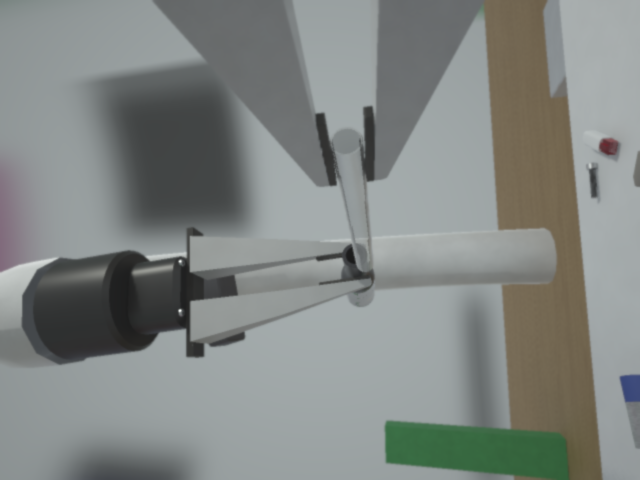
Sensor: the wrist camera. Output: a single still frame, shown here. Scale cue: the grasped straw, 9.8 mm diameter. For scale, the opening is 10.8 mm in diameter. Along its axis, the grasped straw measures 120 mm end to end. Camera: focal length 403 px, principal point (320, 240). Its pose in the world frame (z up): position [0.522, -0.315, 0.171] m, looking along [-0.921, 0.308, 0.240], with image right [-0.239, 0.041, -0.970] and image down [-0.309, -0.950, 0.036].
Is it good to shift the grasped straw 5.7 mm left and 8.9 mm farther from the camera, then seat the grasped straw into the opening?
No. Tilt the grasped straw's rear end 3 degrees closer to the camera, pivoting on its tip. Then make that move, and slide it straight in.

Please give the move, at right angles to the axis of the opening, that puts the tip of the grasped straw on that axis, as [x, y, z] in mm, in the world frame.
[0.8, 8.2, 6.6]

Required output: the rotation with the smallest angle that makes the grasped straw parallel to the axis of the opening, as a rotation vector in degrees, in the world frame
[0, 2, -2]

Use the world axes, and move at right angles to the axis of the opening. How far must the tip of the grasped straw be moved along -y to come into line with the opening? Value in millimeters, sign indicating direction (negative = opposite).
-8.2

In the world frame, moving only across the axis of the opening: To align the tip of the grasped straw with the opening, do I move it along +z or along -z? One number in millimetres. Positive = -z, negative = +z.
-6.6

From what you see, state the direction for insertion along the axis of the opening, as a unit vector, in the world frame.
[-0.99, 0.00, 0.12]
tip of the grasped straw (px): (365, 263)
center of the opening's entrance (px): (354, 255)
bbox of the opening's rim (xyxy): [345, 246, 363, 263]
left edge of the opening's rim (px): (345, 256)
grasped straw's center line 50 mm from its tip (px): (360, 230)
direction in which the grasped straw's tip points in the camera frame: [0.15, 0.35, 0.92]
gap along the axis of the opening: 11.8 mm
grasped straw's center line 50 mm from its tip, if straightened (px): (363, 235)
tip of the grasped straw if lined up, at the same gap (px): (353, 249)
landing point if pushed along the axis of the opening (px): (365, 268)
